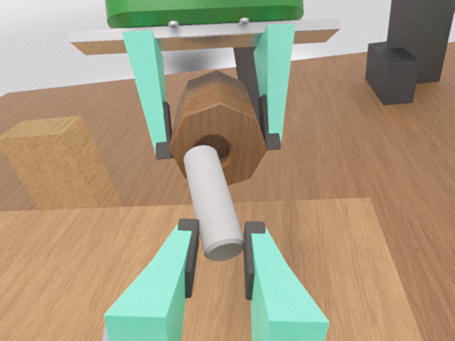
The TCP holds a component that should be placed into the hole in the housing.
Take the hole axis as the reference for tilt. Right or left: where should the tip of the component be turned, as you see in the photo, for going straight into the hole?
right

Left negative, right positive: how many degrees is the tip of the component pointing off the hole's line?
-10.9°

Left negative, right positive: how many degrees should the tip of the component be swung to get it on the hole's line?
10.9°

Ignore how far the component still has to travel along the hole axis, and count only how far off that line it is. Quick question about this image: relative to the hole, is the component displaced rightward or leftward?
It's displaced leftward.

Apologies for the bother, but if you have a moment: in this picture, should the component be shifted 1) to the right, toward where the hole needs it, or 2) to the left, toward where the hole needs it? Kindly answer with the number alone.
1

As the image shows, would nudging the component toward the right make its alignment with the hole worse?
No

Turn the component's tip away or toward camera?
away

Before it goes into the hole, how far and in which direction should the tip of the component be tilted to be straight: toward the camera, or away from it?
16.4° away from the camera

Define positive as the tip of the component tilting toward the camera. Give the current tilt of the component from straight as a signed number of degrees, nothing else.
16.4
